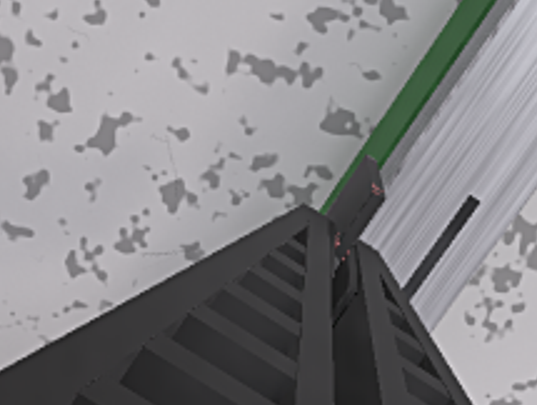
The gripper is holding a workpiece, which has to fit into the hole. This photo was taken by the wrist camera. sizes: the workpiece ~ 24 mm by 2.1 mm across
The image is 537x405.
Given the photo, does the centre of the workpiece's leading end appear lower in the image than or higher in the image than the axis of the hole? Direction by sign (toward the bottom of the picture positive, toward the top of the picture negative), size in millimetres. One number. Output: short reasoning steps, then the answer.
Leading end at (332,214), hole at (435,254)
Gap along the axis ≈ 2.2 mm
Pushed straight in, it lands at (332,212)
Its miss has a component of 42.4 px toward the top of the picture
Scale that way ≈ 5.58 px/mm
Offset = 42.4 / 5.58 = 7.6 mm
Answer: -7.6
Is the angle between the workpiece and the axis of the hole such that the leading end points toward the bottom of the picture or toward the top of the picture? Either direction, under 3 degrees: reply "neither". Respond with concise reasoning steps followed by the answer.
Leading end at (332,214)
10 mm back along its center line: (331,228)
If it were straight, that would be at (331,228)
The difference has a component of 0.1 px toward the bottom of the picture
At about 6.06 px/mm, that's 0.1 / 6.06 = 0.0 mm
Its tail end leans asin(0.0 / 10) = 0° that way
Answer: neither
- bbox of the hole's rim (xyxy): [389, 194, 481, 313]
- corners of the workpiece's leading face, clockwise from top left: (366,153), (376,160), (298,274), (288,267)
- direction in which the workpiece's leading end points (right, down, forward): [0.01, -0.22, 0.98]
